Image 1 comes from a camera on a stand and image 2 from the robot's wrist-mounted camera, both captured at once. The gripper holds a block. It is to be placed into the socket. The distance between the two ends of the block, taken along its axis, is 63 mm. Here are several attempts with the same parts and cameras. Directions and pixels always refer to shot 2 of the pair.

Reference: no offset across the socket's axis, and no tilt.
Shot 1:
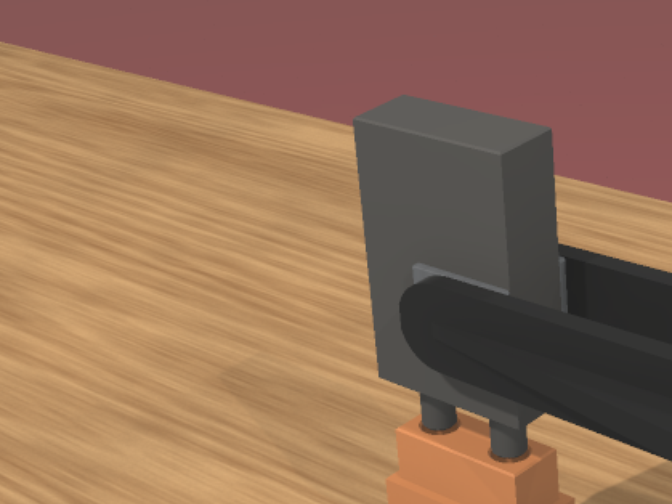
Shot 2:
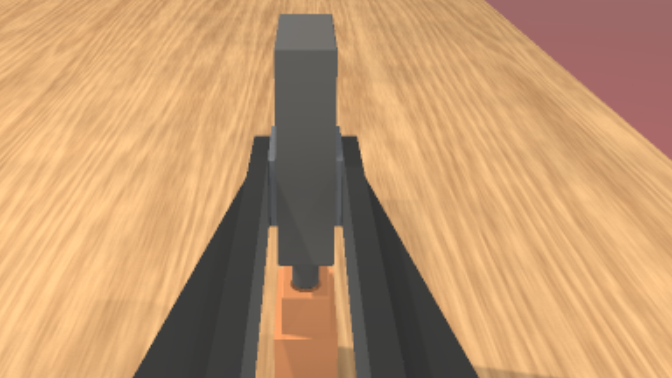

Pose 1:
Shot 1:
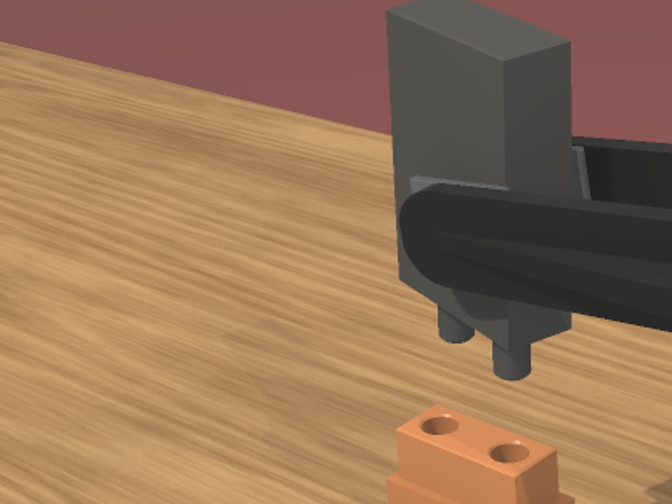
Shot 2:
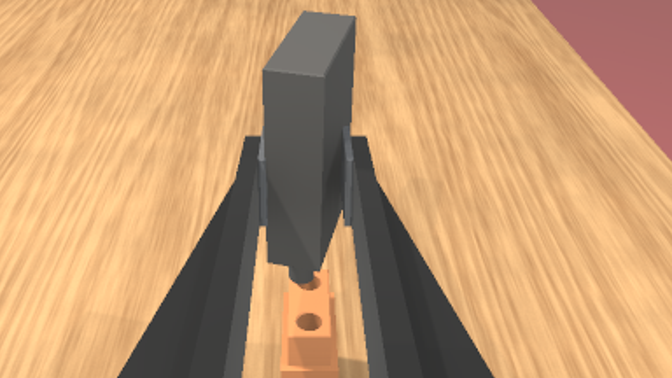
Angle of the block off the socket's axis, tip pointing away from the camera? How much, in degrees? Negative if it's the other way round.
3
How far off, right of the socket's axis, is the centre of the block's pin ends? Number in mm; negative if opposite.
0.0

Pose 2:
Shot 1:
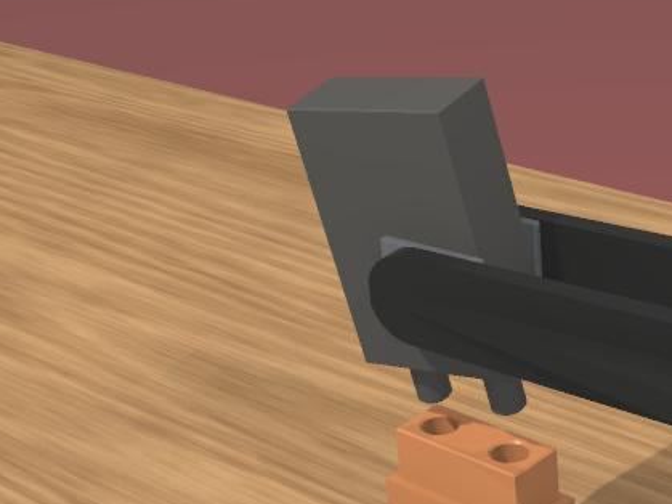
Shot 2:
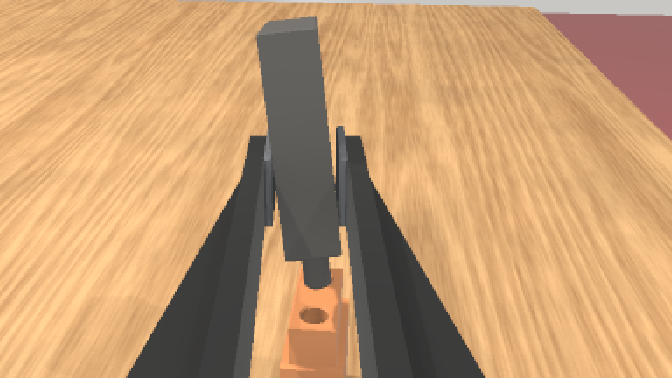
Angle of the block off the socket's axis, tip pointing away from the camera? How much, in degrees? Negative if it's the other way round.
-8
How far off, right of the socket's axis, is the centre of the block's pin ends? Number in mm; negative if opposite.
0.1

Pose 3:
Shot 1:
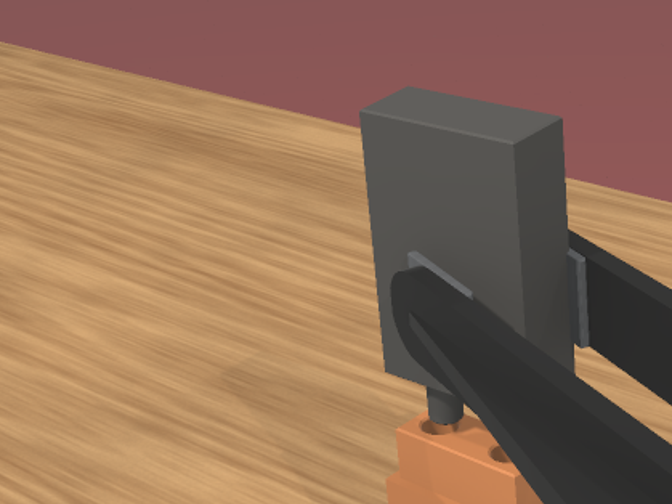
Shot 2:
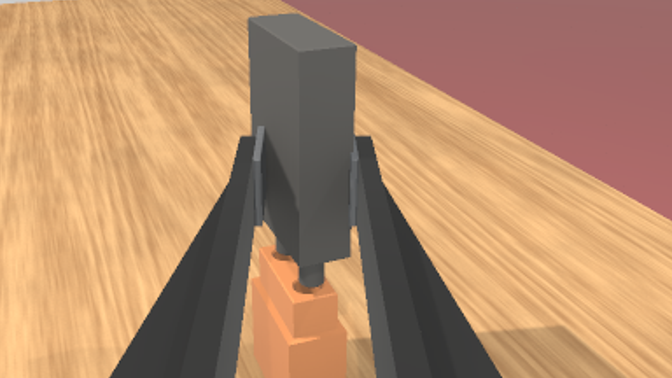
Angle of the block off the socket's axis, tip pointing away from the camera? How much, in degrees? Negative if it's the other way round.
0
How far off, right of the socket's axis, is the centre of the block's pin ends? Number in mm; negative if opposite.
0.8

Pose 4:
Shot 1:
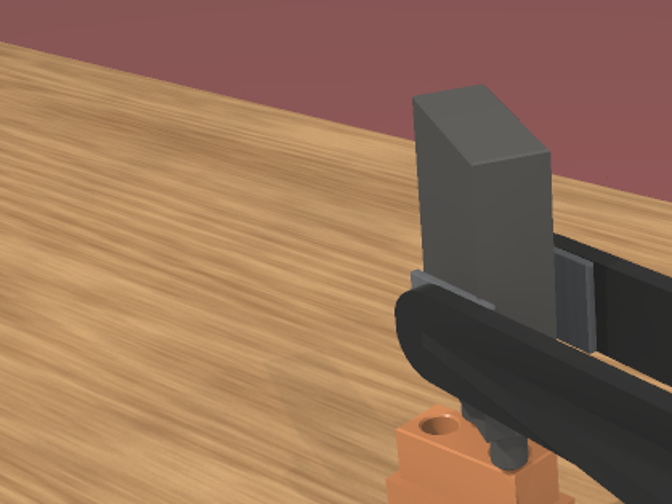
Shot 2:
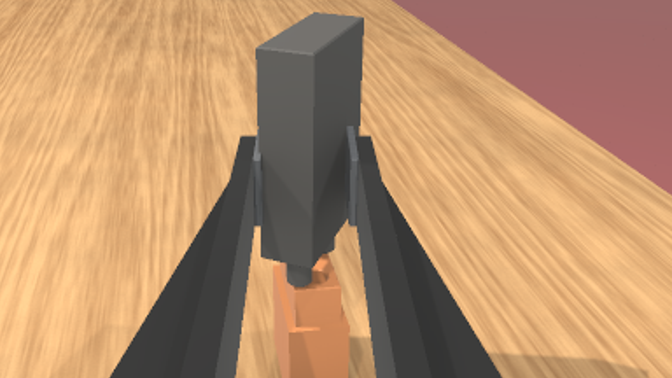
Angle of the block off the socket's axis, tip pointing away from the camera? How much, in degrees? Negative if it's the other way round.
1
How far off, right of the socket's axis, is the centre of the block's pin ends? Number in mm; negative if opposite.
0.8
